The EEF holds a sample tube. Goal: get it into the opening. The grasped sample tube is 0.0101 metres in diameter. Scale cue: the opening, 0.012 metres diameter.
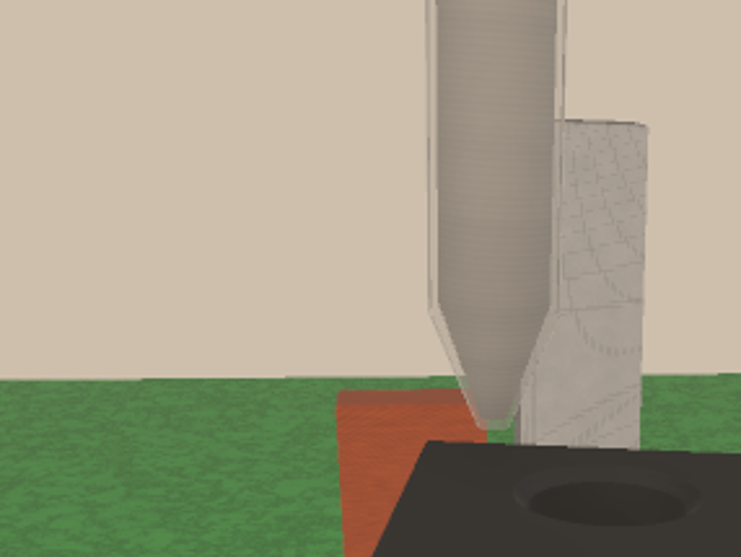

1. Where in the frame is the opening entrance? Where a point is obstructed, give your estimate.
(608, 493)
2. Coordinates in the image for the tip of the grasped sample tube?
(493, 426)
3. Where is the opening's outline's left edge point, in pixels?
(527, 491)
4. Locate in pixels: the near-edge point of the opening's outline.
(611, 520)
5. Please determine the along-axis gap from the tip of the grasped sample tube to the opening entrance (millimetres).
2.0 mm
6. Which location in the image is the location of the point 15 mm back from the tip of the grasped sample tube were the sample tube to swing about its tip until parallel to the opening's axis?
(494, 237)
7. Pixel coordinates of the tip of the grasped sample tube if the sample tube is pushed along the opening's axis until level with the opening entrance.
(493, 449)
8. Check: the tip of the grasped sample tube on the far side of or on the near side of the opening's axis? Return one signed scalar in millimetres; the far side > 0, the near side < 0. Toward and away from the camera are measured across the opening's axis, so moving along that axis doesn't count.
10.3
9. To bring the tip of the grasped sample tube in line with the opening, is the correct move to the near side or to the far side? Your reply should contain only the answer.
near side
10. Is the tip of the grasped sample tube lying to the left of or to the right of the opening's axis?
left
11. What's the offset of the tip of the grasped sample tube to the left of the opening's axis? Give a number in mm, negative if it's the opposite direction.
9.0
